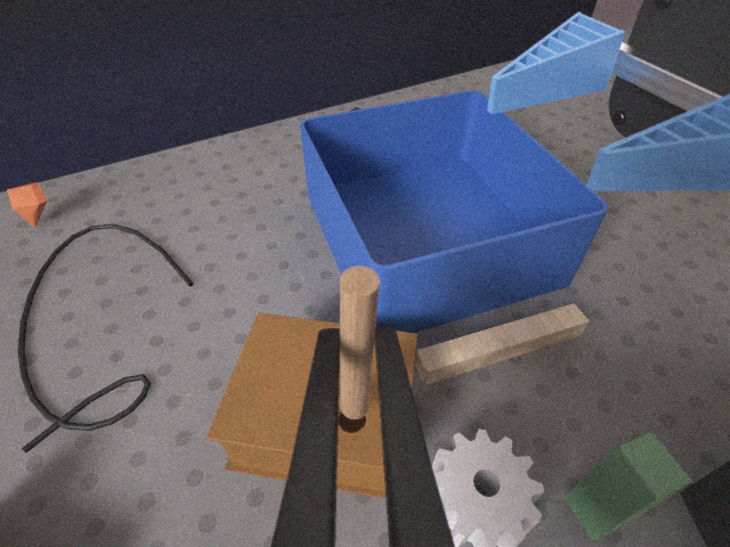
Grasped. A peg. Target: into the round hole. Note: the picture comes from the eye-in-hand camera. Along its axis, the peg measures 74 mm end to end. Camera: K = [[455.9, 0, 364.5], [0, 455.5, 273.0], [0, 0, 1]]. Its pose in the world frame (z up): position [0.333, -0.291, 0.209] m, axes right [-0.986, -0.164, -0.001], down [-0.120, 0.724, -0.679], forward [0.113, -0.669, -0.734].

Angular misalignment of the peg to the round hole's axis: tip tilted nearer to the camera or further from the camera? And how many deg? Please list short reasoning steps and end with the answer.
Tip at (354, 406)
50 mm back along its center line: (357, 332)
If it were straight, that would be at (351, 330)
The difference has a component of 1.6 px nearer to the camera
At about 2.67 px/mm, that's 1.6 / 2.67 = 0.6 mm
Its top leans asin(0.6 / 50) = 1° that way, so its tip points further from the camera
So: Further, 1 degree

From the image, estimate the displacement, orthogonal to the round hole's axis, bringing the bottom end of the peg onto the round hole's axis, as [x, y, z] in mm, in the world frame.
[1.0, 0.6, 0.0]

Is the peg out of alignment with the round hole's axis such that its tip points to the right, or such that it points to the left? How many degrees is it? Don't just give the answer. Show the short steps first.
Tip at (354, 406)
50 mm back along its center line: (357, 332)
If it were straight, that would be at (351, 330)
The difference has a component of 6.0 px to the right
At about 3.25 px/mm, that's 6.0 / 3.25 = 1.8 mm
Its top leans asin(1.8 / 50) = 2° that way, so its tip points to the left
So: Left, 2 degrees

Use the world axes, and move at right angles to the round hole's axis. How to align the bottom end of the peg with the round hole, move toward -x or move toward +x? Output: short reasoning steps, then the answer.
Move to the right ≈ -1.1 mm, along [-0.98, -0.22, 0.00]
Move further from the camera ≈ -0.4 mm, along [0.22, -0.98, 0.00]
x: -1.1 × -0.98 + -0.4 × 0.22 = 1.0 mm
So: +x

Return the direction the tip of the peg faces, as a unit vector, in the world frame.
[0.04, 0.00, -1.00]

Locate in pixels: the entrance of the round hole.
(352, 418)

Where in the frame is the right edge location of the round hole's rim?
(366, 417)

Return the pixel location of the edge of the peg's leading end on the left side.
(340, 406)

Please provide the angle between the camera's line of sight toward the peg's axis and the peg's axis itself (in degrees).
26 degrees

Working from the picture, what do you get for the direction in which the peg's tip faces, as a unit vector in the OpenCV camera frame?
[-0.04, 0.67, 0.74]

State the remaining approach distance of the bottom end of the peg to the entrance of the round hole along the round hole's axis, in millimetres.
9.6 mm

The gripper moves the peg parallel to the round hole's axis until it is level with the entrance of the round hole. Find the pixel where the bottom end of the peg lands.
(354, 417)

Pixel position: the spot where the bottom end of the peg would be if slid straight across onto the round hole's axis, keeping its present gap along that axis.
(351, 407)
